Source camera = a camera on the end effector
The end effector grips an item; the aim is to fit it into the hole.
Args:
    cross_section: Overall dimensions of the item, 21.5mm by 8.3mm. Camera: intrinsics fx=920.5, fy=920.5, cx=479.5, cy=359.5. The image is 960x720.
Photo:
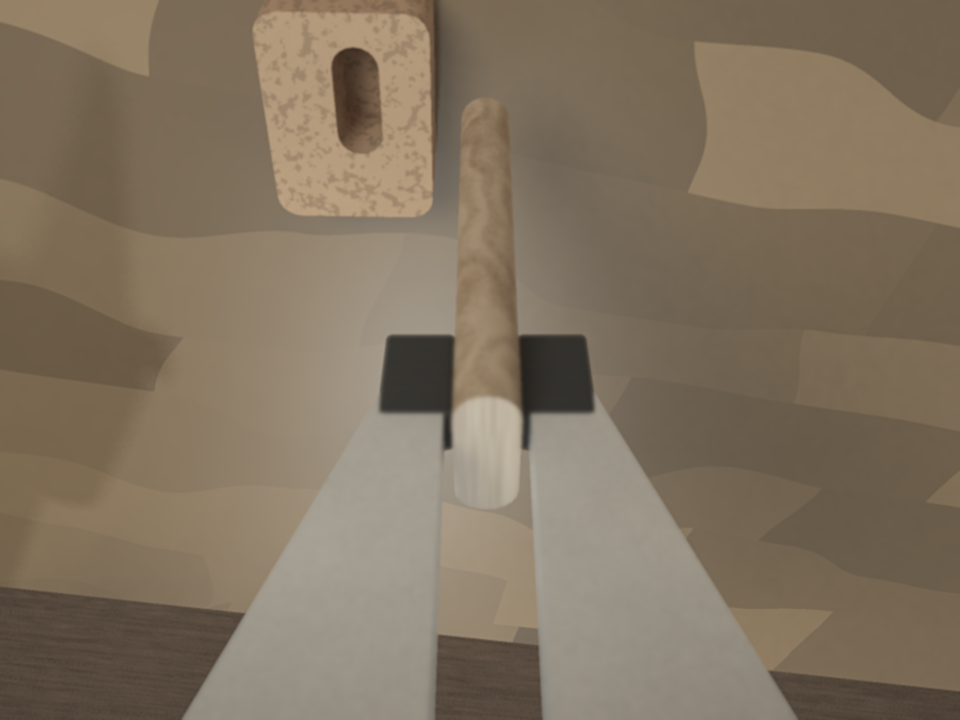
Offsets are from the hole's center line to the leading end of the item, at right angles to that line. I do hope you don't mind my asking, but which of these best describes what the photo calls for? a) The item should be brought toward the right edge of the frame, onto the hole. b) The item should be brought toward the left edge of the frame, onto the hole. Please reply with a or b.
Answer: b
